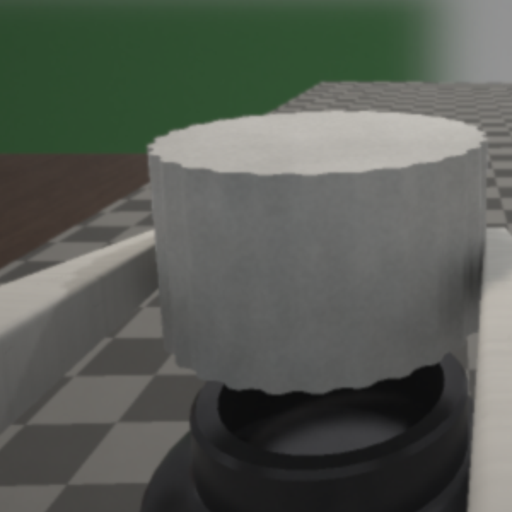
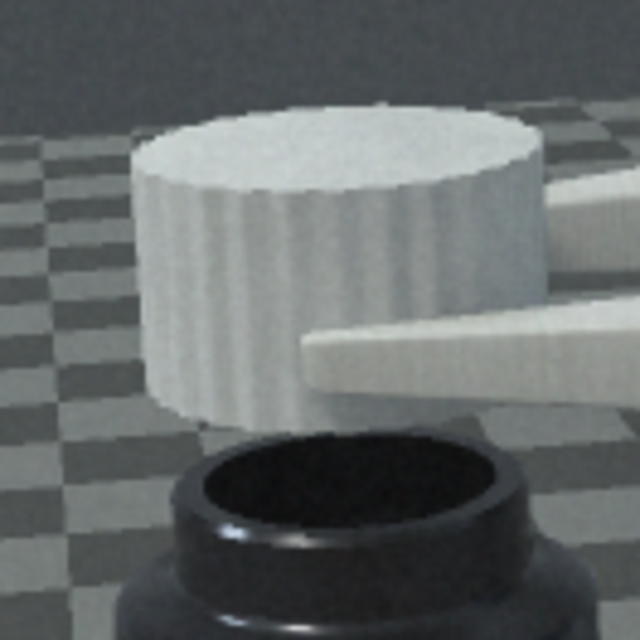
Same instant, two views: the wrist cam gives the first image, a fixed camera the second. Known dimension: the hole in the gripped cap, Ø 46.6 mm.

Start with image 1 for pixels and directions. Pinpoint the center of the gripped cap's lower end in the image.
(332, 307)
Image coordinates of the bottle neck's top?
(335, 383)
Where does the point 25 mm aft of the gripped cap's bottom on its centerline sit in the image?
(327, 159)
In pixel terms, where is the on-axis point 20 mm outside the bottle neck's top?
(331, 271)
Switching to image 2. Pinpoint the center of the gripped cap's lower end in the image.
(348, 372)
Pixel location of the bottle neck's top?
(349, 478)
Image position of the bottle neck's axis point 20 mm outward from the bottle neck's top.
(342, 325)
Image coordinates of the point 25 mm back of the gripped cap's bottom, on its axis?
(338, 177)
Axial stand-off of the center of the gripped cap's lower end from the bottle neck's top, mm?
14 mm
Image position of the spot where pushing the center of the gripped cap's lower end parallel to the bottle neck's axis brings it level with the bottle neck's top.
(353, 477)
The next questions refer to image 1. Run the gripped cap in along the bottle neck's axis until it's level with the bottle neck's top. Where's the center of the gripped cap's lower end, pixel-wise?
(334, 384)
